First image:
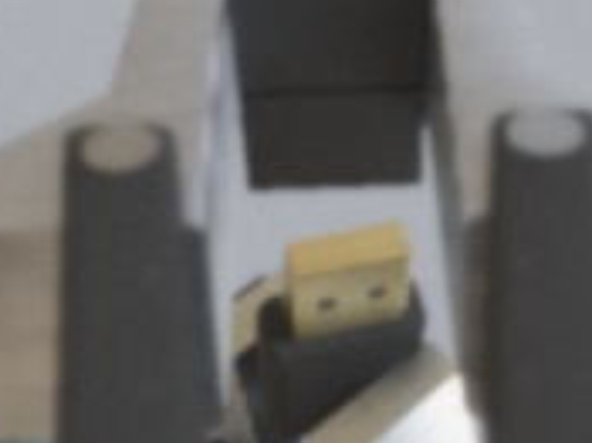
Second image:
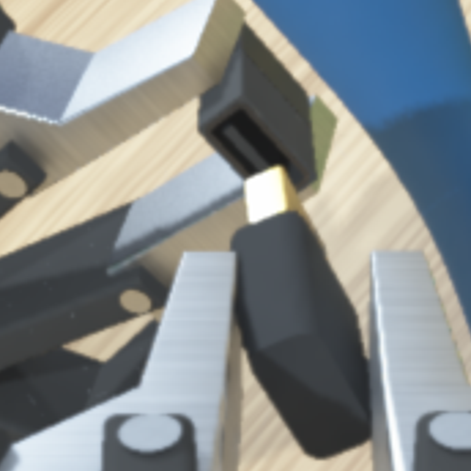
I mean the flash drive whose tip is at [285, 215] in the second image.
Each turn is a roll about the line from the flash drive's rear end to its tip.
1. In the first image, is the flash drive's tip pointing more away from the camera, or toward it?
Toward
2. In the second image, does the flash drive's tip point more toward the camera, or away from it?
Away
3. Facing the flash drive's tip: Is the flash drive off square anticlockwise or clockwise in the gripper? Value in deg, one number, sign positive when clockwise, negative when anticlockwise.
24.1
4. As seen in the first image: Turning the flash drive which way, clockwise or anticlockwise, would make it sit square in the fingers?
Anticlockwise
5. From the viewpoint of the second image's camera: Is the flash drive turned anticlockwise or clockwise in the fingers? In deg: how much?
Anticlockwise, 24.1°
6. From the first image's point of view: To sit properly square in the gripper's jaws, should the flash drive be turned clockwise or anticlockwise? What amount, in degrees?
Anticlockwise, 24.1°
